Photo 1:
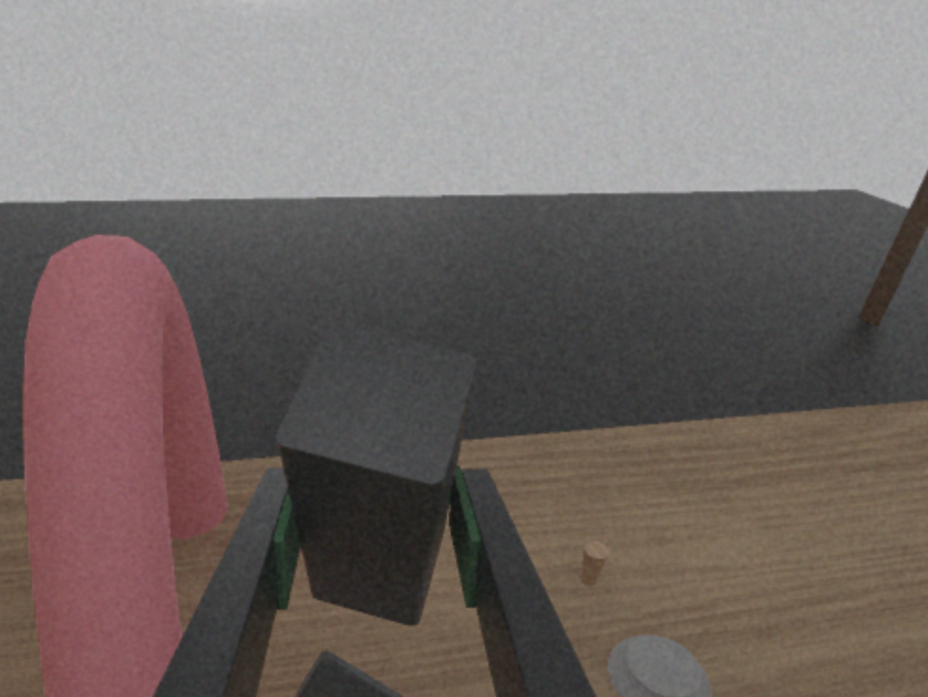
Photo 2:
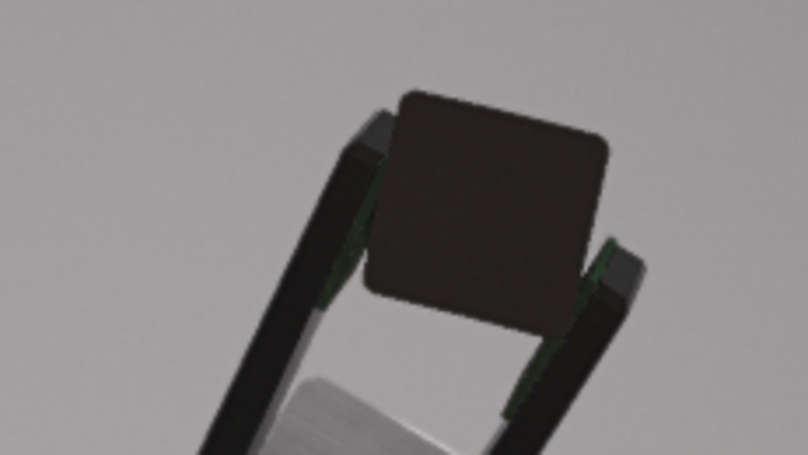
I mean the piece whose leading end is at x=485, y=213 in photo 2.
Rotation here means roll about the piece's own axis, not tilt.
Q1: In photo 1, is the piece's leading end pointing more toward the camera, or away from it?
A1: Away
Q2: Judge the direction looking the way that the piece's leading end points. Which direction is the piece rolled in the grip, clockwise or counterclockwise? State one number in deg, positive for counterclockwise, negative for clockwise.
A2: -17
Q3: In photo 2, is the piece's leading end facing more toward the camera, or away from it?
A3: Toward
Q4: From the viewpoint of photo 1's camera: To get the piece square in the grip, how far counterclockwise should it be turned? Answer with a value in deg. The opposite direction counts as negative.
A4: 17
